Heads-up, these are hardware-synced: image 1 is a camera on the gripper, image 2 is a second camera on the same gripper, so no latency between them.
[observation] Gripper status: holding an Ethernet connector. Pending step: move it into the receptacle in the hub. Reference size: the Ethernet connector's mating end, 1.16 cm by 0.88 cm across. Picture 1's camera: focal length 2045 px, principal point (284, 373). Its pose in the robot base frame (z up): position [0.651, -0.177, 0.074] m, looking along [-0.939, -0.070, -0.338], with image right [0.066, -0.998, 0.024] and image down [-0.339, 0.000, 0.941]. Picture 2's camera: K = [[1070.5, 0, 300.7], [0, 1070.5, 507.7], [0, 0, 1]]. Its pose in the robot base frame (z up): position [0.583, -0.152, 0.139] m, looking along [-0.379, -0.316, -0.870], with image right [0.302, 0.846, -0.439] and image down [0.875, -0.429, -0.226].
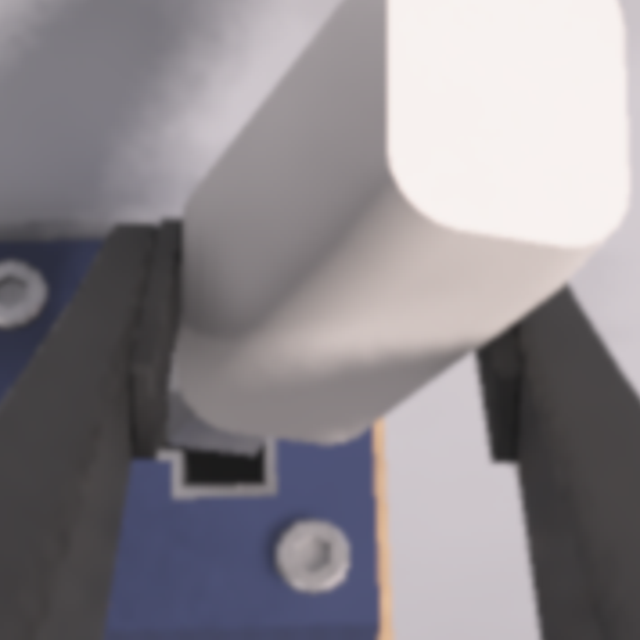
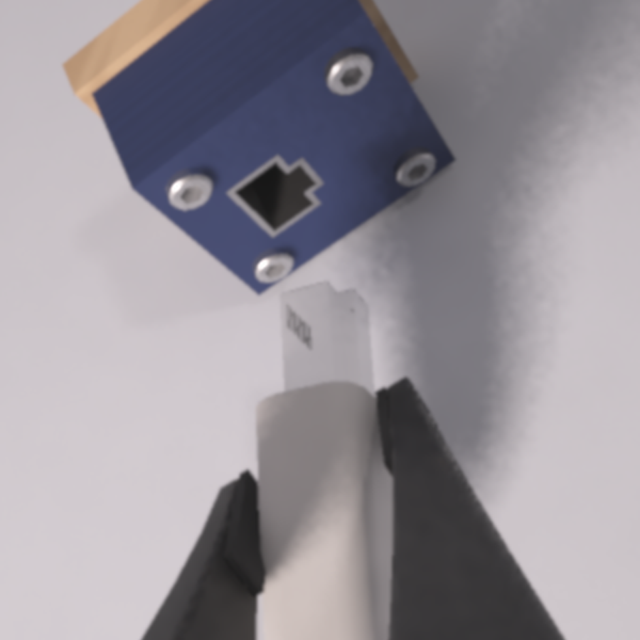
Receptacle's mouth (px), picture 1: (223, 418)
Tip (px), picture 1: (211, 375)
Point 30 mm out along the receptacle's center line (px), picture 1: (205, 285)
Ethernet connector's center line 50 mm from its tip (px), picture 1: (499, 93)
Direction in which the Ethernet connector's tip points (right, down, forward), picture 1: [-0.33, 0.29, 0.90]
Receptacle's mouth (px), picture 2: (275, 197)
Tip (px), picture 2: (321, 306)
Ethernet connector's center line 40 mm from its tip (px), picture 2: (340, 607)
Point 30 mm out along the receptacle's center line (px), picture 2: (357, 363)
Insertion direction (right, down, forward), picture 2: [-0.37, -0.84, 0.40]
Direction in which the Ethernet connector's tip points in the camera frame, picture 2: [-0.05, -0.95, 0.31]
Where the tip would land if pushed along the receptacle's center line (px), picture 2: (261, 184)
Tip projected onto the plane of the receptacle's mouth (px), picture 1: (224, 463)
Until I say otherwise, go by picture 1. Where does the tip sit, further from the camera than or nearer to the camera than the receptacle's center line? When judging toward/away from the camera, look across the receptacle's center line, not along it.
Nearer
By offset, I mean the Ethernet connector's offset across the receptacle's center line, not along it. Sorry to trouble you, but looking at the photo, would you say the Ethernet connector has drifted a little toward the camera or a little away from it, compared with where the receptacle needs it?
toward
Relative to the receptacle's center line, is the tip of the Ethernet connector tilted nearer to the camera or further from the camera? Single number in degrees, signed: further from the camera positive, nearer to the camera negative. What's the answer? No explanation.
4
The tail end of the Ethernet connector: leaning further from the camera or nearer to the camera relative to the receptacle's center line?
Nearer
